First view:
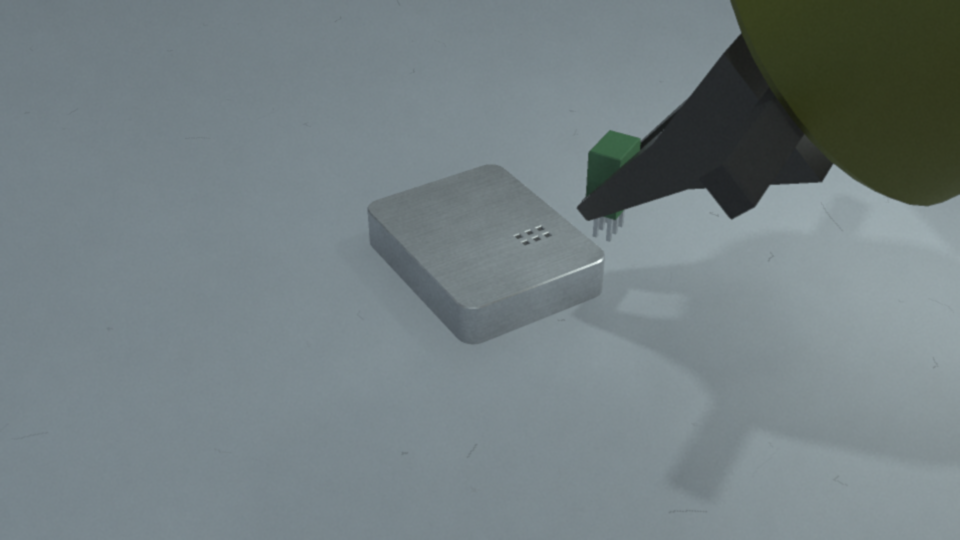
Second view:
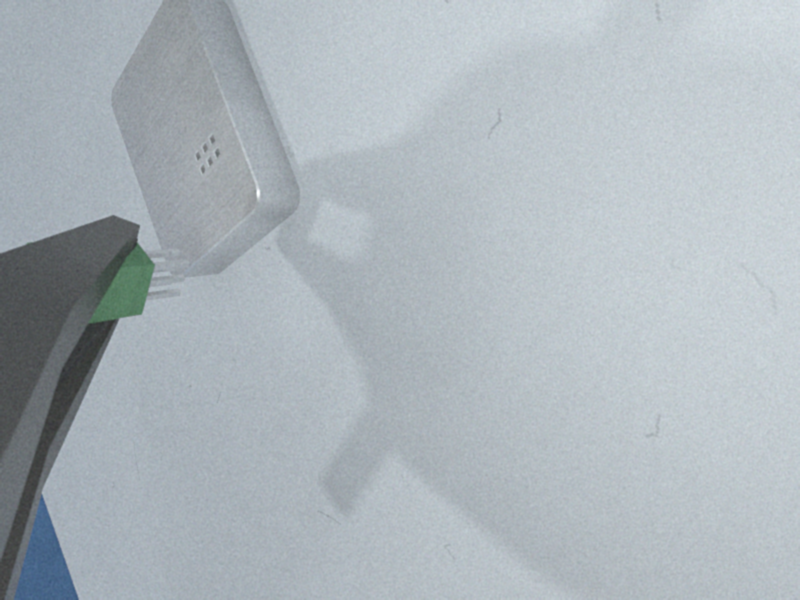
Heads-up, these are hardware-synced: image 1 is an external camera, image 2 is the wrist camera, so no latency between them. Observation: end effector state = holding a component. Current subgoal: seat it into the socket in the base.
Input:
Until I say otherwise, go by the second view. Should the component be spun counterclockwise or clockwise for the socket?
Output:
Clockwise
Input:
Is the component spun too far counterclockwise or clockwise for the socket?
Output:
Counterclockwise
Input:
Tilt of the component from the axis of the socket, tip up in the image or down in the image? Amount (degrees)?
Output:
0°
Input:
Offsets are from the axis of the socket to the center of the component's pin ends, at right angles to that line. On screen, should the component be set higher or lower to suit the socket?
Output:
higher
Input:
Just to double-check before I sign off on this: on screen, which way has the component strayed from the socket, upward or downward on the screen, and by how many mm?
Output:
Downward, 24.4 mm
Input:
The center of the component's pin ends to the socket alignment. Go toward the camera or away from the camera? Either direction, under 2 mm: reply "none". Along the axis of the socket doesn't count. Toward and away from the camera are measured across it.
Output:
away
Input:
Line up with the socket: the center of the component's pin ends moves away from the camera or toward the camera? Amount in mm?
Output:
away, 15.4 mm
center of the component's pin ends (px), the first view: (608, 230)
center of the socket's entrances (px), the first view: (533, 235)
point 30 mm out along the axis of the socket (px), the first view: (536, 137)
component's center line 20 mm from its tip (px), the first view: (613, 159)
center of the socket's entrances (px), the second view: (206, 154)
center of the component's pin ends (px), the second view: (178, 272)
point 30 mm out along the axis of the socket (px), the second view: (58, 140)
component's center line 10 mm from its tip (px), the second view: (125, 278)
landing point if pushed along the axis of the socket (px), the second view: (254, 264)
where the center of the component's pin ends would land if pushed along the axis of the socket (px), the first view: (603, 288)
